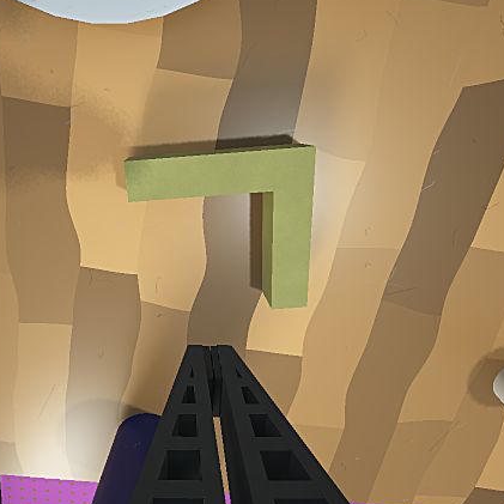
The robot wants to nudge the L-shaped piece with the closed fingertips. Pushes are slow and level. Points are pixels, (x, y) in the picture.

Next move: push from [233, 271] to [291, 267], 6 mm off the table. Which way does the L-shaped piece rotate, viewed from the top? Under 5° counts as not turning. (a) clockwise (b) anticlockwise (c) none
b
